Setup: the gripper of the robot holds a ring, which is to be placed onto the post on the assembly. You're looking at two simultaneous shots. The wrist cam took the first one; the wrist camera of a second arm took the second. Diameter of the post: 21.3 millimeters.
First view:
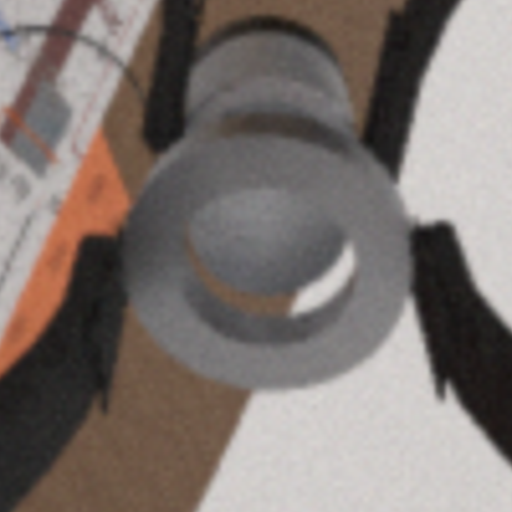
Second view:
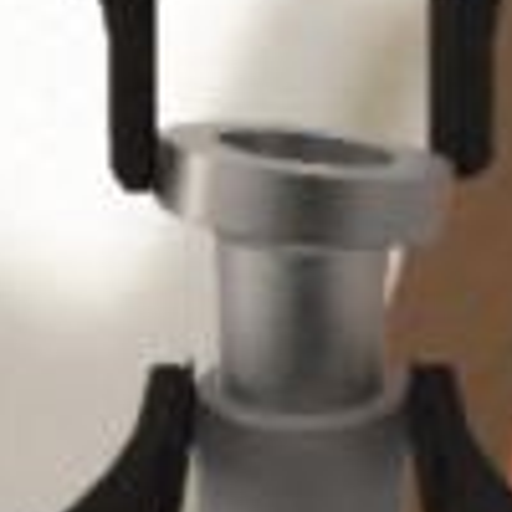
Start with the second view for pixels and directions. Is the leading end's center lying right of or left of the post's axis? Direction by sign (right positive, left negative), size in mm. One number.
-0.4

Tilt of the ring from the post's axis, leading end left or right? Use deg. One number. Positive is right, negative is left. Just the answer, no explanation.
-7

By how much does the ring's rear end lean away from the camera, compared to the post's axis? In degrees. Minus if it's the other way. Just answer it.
1
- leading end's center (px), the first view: (271, 241)
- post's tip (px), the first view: (269, 226)
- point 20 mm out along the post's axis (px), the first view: (272, 300)
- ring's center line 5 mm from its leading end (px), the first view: (267, 258)
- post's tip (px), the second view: (302, 232)
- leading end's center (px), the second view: (298, 212)
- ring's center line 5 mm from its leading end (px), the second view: (303, 172)
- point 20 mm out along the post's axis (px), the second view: (302, 70)
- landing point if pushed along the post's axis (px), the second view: (298, 230)
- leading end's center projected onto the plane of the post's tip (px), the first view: (271, 233)

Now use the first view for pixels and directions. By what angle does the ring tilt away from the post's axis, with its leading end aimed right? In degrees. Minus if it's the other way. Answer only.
7
